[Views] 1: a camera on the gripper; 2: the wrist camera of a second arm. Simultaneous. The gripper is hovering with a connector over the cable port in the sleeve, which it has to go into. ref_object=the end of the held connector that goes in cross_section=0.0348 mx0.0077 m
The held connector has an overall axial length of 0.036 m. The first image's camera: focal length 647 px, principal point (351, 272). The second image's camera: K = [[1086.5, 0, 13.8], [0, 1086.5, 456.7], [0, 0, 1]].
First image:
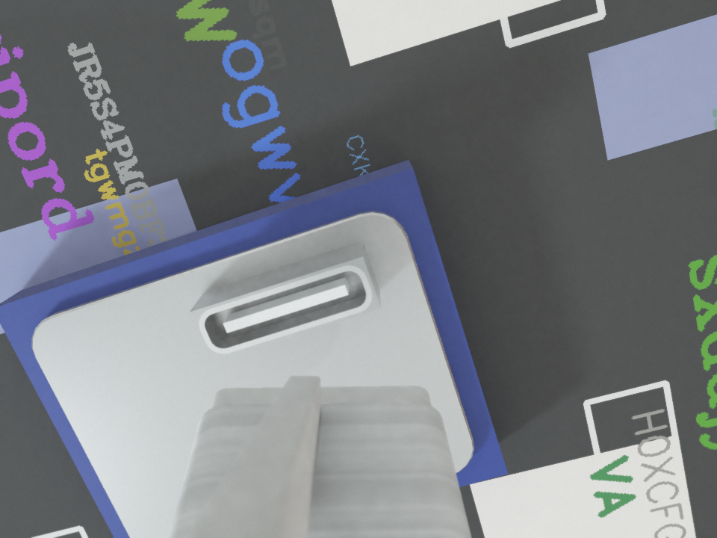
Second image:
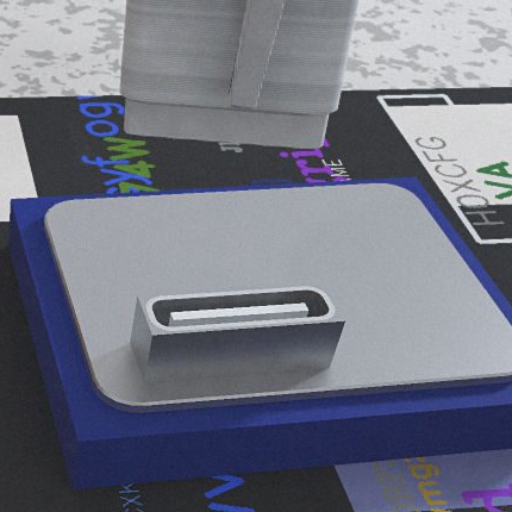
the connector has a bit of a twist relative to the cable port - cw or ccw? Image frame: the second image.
cw

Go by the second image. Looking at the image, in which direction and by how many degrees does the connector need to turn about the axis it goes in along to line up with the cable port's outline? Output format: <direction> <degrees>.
counterclockwise 19.2

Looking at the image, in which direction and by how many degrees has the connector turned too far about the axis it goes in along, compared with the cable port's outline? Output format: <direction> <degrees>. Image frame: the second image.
clockwise 19.2

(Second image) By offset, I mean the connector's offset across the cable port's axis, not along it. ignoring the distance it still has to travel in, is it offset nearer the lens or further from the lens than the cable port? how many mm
further from the lens, 2.3 mm

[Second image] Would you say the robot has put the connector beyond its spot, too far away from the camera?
Yes

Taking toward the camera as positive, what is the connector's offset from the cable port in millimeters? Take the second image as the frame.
-2.3 mm

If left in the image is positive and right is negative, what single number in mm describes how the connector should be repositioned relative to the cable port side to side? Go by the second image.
-10.4 mm

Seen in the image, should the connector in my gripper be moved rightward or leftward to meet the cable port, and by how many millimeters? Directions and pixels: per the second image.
Rightward, 10.4 mm

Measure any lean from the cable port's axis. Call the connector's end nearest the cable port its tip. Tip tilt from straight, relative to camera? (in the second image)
9.4° toward the camera.

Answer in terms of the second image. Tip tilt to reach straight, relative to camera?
9.4° away from the camera.

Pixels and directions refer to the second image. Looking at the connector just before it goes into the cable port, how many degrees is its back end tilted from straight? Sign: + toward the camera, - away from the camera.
-9.4°

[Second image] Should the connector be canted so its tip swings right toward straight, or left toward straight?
Left

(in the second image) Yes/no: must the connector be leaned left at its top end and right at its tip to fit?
no

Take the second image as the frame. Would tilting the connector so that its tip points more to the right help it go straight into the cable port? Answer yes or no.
no
